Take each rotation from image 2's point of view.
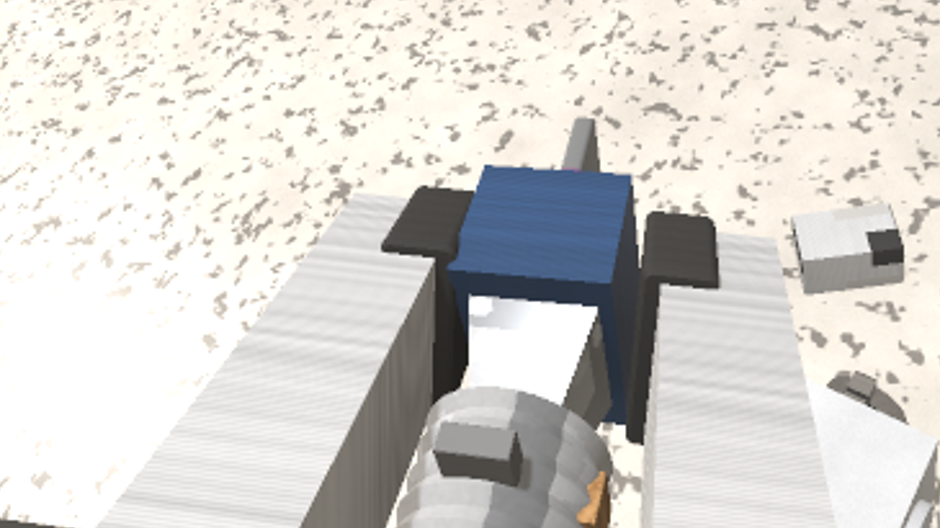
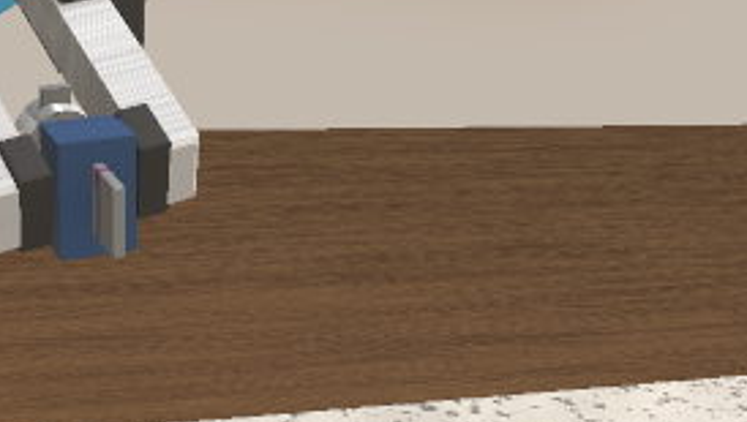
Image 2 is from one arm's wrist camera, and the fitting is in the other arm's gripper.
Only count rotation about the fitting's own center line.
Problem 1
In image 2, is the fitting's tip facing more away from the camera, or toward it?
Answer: toward

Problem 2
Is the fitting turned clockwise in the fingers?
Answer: yes
